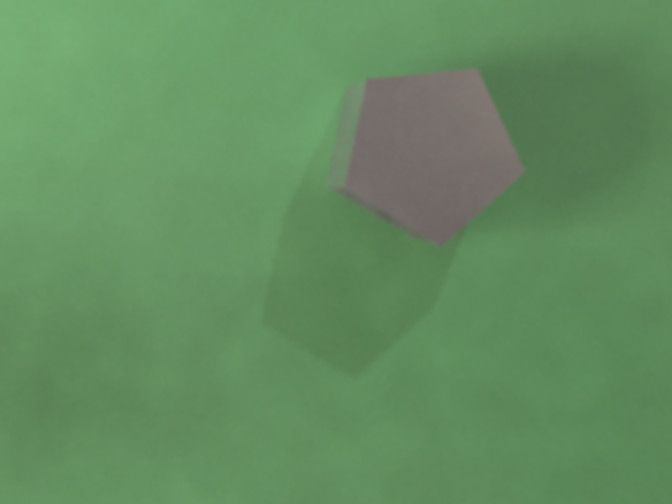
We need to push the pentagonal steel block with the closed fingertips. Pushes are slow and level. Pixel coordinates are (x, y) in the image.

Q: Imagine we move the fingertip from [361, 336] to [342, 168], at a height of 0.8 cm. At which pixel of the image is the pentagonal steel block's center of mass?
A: [417, 150]

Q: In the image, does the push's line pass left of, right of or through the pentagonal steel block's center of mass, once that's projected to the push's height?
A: Left of it

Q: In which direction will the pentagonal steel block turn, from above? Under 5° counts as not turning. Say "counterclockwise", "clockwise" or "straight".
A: clockwise
